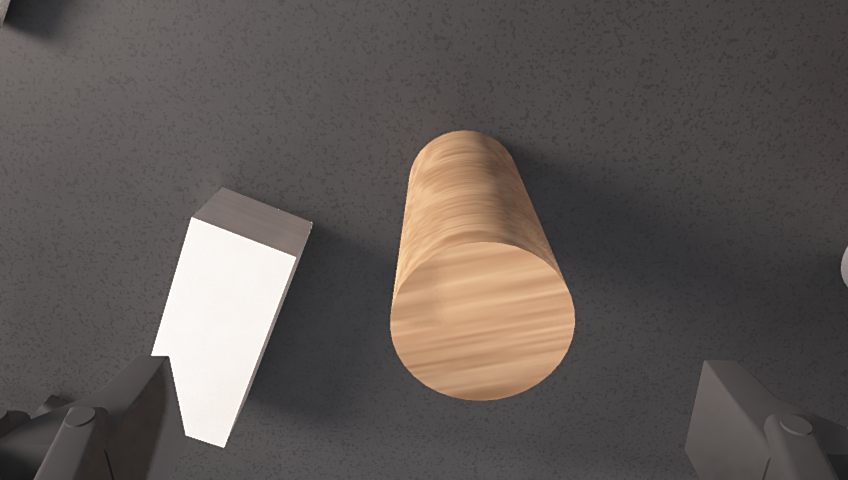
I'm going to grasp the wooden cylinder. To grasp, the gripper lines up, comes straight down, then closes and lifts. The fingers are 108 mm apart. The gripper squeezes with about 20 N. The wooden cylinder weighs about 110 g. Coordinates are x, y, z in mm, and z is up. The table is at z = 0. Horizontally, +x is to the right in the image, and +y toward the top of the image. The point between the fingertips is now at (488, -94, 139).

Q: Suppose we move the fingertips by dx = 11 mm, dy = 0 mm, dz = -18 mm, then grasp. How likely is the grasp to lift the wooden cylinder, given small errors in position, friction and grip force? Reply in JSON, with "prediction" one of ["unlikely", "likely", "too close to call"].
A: {"prediction": "unlikely"}

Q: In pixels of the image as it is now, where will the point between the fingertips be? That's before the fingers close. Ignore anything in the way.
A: (480, 355)

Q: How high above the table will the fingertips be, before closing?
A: 121 mm

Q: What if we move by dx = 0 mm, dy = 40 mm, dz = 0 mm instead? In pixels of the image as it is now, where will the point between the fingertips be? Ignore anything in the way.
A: (435, 230)

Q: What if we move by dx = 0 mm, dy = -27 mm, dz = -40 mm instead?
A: (434, 389)

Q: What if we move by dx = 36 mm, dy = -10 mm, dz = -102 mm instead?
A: (530, 247)

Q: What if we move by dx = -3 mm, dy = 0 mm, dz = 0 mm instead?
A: (418, 404)

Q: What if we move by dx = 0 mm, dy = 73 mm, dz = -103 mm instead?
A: (436, 7)
